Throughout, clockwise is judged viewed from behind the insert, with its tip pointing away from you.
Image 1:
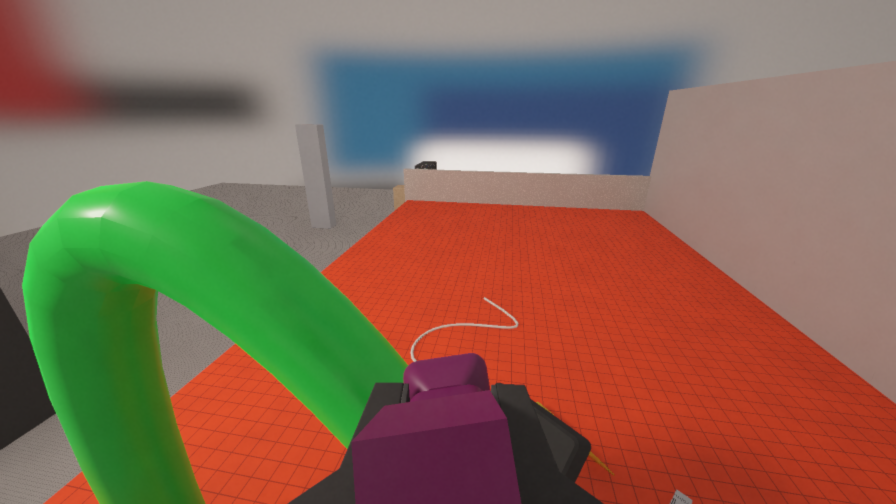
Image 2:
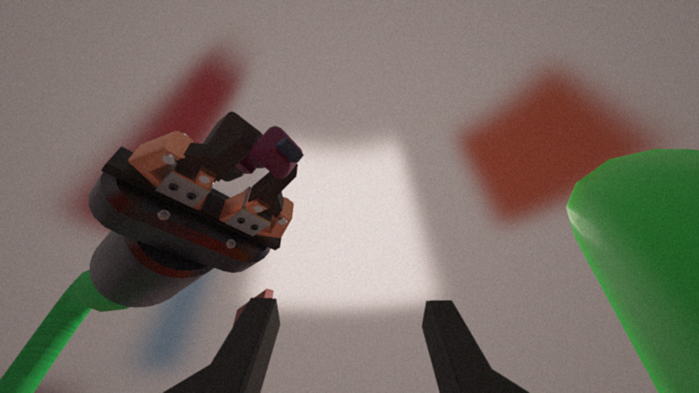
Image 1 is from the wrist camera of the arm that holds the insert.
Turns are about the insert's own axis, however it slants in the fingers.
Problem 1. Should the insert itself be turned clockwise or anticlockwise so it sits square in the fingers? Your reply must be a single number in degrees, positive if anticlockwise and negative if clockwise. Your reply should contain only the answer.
-9
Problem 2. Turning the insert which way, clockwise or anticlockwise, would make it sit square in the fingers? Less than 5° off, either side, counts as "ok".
clockwise
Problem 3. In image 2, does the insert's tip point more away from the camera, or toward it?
toward
